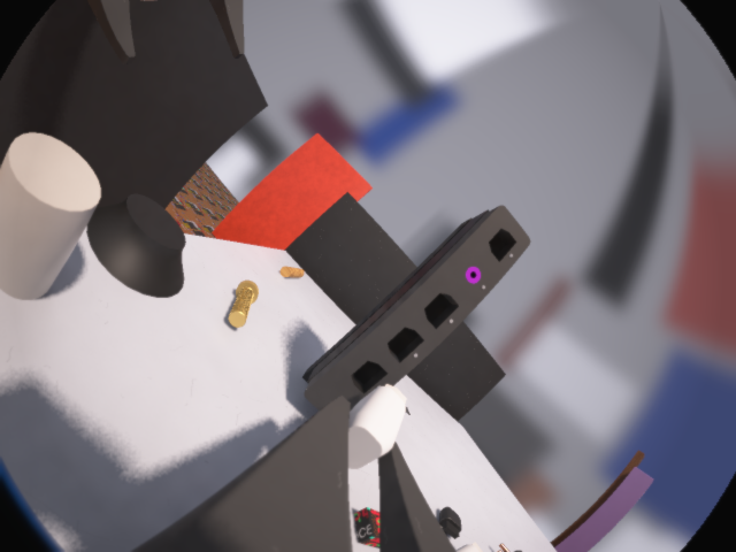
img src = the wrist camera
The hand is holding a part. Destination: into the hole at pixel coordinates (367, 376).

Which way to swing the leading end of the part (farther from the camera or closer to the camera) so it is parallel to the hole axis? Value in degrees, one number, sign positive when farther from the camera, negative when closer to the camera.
-8.5
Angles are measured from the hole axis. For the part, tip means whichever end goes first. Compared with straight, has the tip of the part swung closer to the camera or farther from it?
farther
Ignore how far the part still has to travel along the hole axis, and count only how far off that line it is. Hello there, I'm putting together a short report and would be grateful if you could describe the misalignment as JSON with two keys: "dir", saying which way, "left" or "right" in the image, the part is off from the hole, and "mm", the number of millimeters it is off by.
{"dir": "right", "mm": 8}
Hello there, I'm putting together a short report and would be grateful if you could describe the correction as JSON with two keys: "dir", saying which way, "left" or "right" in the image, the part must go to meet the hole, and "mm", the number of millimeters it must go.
{"dir": "left", "mm": 8}
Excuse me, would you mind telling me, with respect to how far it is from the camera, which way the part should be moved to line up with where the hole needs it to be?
Nearer the camera
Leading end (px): (385, 399)
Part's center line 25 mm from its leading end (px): (374, 417)
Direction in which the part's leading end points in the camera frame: [0.26, 0.13, 0.96]
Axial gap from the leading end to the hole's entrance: 0.009 m
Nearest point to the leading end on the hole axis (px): (368, 382)
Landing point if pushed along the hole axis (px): (384, 392)
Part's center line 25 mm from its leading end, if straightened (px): (390, 423)
